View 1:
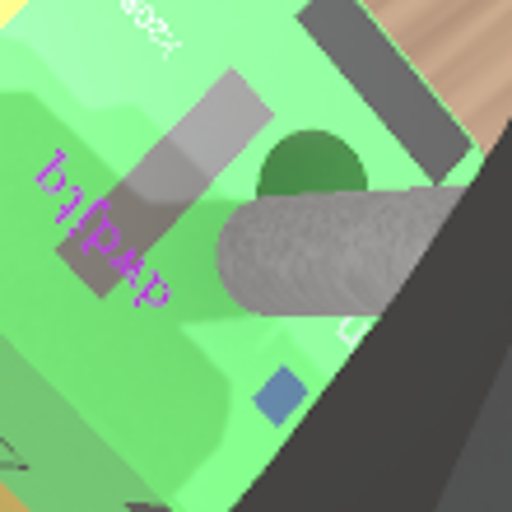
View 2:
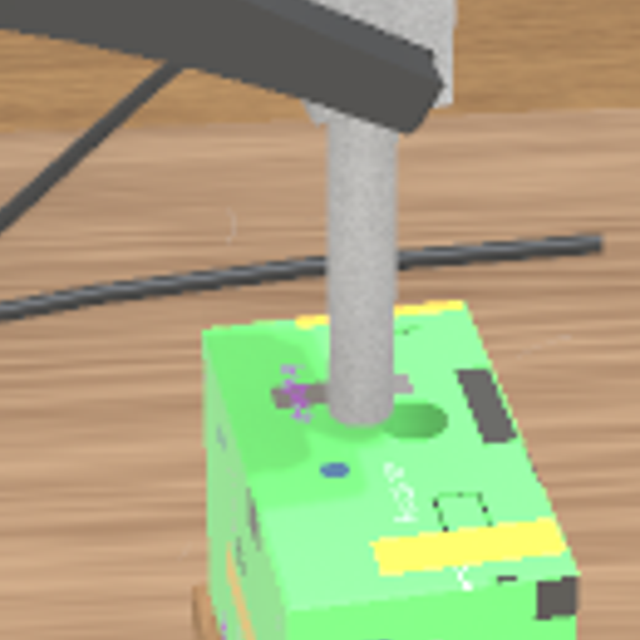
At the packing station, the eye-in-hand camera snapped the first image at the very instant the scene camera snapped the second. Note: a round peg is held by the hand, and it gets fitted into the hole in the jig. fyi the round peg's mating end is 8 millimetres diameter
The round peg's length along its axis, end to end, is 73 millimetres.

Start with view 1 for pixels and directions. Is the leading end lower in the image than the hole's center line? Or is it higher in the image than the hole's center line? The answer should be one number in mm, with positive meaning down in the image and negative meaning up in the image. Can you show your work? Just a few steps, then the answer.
Leading end at [270, 256], hole at [313, 191]
Gap along the axis ≈ 2.7 mm
Pushed straight in, it lands at [249, 257]
Its miss has a component of 61.9 px down in the image
Scale that way ≈ 14.72 px/mm
Offset = 61.9 / 14.72 = 4.2 mm
Answer: 4.2
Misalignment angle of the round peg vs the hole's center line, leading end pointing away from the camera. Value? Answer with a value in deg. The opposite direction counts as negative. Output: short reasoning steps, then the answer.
If it were straight, the round peg would be seen about 30° from end-on
It's seen about 30° from end-on
Its rear end leans 30 - 30 = 0°
Answer: 0
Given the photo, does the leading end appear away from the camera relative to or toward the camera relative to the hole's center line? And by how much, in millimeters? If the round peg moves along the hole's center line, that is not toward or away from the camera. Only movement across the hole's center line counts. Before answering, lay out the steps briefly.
View 1: leading end at [270, 256], hole at [313, 191]
View 2: leading end at [360, 407], hole at [413, 420]
Let g be the gap along the axis, d the offset away from view 1's camera, and s the offset downward in view 1
s ≈ 4.2 mm
In view 1 it looks -3.0 mm out along the axis: 0.52 g + 0.85 d - 0.02 s = -3.0
In view 2 it looks 1.4 mm out along the axis: 0.81 g - 0.28 d - 0.52 s = 1.4
Solving: g = 2.7 mm, d = -5.1 mm
Answer: Toward, 5.1 mm
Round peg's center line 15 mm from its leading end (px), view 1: [395, 251]
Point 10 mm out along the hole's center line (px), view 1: [394, 186]
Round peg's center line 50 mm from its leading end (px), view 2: [363, 51]
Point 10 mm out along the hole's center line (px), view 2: [414, 354]
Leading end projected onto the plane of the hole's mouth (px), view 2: [360, 425]
